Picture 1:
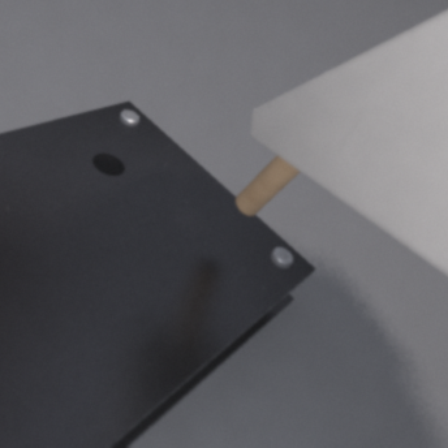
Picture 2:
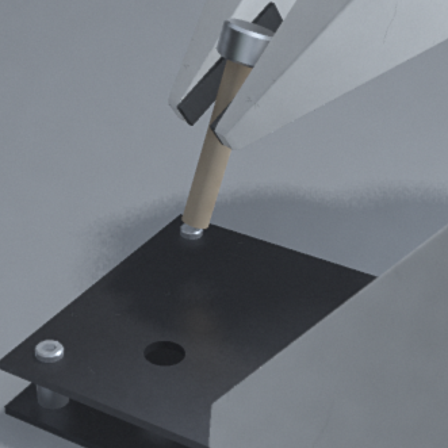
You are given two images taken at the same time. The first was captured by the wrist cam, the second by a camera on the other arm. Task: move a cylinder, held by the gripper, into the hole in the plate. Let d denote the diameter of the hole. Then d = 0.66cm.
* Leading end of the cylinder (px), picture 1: x=247, y=204
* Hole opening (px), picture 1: x=108, y=164
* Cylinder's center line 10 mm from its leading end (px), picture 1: x=276, y=175
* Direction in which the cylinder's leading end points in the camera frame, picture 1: [-0.45, 0.60, 0.66]
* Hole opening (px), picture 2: x=164, y=353
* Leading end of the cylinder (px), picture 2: x=195, y=222
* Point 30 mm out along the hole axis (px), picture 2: x=167, y=176
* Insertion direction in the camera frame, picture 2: [-0.07, 0.76, 0.65]
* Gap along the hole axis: 9 mm
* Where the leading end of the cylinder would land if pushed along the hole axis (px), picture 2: x=193, y=264
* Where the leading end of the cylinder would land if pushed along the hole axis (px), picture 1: x=227, y=236
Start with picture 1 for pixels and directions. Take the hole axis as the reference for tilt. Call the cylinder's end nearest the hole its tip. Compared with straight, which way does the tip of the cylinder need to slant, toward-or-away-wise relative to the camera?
Toward the camera
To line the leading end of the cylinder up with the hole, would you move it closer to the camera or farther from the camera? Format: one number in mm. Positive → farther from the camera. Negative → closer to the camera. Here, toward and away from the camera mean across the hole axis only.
+3
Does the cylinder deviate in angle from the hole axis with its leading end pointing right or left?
Left
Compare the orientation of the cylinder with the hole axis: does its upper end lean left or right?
Right
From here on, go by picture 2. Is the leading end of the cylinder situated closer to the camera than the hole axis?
No
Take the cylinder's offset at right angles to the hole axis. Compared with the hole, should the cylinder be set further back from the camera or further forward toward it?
Further forward
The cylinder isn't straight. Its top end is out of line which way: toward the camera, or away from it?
away
